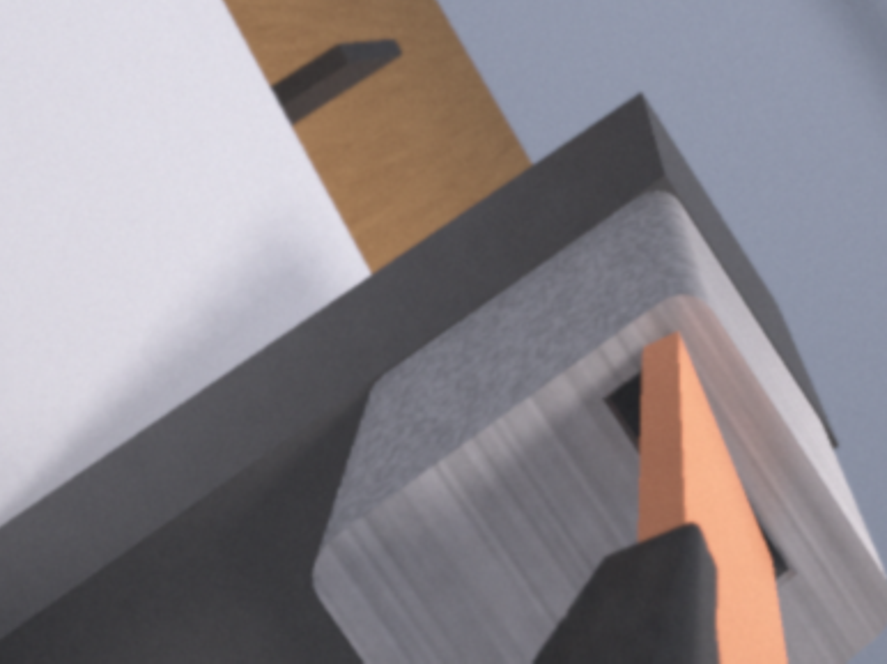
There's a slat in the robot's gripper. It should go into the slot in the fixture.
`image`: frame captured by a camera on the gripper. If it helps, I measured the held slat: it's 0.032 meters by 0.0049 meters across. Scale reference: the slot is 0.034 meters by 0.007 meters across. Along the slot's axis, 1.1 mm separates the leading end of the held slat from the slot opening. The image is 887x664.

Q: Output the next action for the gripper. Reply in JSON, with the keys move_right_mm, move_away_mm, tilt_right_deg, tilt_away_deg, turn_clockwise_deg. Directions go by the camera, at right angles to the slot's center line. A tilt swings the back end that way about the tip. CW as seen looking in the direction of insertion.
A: {"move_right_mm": -1.7, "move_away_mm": 4.8, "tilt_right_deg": 5, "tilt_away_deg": 2, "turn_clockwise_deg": -10}

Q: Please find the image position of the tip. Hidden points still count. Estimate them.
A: x=707, y=452

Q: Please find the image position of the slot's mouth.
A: x=701, y=487

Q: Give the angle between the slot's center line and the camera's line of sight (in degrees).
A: 35

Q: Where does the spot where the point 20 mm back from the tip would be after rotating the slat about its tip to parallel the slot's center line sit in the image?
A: x=733, y=568

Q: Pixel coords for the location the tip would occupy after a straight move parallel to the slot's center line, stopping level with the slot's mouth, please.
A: x=706, y=447

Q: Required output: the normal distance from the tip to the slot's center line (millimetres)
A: 5
